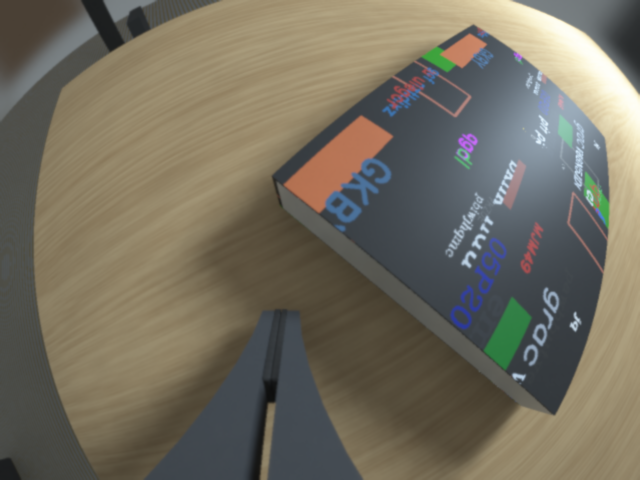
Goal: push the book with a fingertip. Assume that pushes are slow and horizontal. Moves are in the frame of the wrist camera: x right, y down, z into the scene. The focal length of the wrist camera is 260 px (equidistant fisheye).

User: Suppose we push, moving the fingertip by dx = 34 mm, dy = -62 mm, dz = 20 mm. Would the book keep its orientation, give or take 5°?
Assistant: No.

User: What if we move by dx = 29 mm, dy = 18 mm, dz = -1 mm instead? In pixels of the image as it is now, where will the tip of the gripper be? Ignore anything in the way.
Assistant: (370, 371)

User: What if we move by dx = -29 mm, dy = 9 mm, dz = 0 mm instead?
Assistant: (202, 340)
